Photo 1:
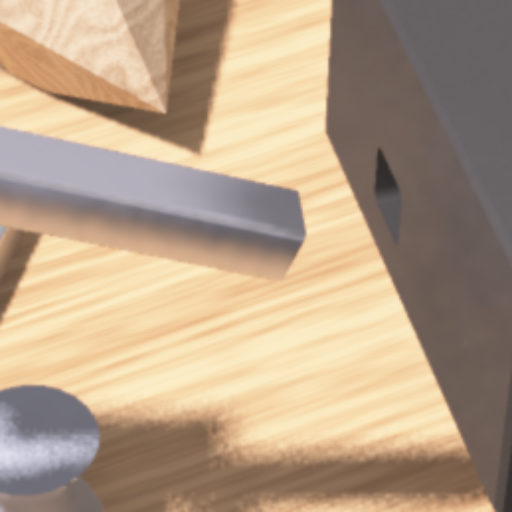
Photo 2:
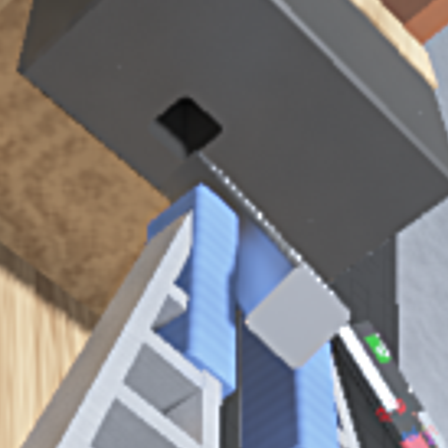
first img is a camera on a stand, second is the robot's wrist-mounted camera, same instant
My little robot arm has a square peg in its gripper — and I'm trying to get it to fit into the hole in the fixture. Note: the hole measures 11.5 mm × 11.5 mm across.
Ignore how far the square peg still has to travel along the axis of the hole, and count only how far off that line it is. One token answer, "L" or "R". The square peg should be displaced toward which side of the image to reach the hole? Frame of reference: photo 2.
L

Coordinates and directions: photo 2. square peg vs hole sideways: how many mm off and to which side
2.2 mm, right

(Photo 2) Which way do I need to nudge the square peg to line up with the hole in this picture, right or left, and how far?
Left, 2.2 mm

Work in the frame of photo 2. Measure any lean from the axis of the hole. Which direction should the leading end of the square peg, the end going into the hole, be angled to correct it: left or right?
right

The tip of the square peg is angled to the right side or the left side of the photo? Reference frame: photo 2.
It is angled to the left side.

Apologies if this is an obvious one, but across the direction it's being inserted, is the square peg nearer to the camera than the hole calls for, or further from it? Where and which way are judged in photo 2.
further

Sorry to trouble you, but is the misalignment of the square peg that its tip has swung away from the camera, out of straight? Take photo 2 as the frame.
Yes

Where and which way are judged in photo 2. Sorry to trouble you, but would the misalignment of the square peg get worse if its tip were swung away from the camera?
Yes
